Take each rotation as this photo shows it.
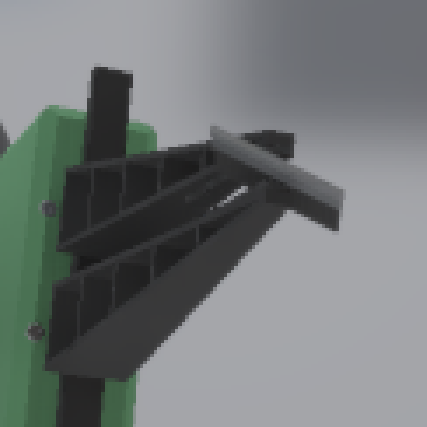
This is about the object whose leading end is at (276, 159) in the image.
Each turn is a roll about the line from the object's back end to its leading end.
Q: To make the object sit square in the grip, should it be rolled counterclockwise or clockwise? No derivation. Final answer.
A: counterclockwise
